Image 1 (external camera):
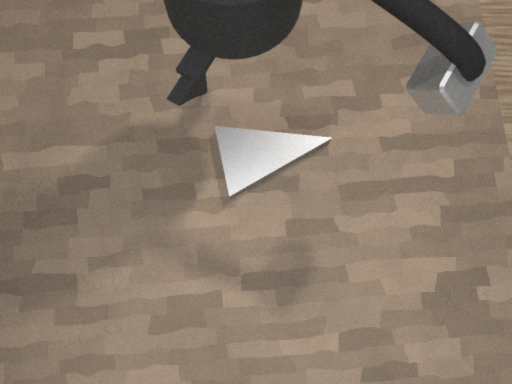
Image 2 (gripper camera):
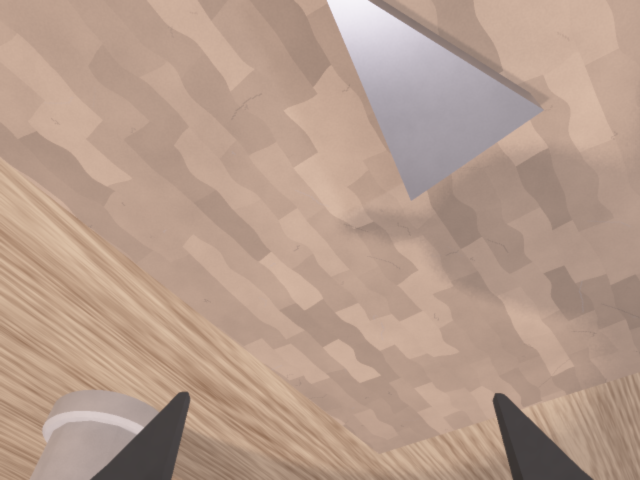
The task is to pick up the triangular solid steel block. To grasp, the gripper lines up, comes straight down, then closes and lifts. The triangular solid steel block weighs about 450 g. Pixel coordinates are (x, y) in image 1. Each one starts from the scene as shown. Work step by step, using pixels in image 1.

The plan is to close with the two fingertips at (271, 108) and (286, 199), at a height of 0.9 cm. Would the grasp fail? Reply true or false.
Way in: clear.
The fingers overlap it by 0.9 cm from their tips.
Width at the pads: 3.2 cm
Once gripped, the pads press on it about 20° from head-on.
Weight: about 450 g
Center of mass: (258, 155), 1.8 cm horizontally from the middle of where it's gripped
The pads can hold that.
Answer: false

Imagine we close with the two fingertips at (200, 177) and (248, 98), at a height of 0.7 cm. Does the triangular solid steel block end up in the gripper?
Way in: clear.
The fingers overlap it by 1.1 cm from their tips.
They meet a corner or a slope.
That's too steep for friction to hold.
Answer: No.

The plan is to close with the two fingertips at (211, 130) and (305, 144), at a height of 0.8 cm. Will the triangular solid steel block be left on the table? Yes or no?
Way in: a finger hits the triangular solid steel block at (308, 140).
Answer: Yes
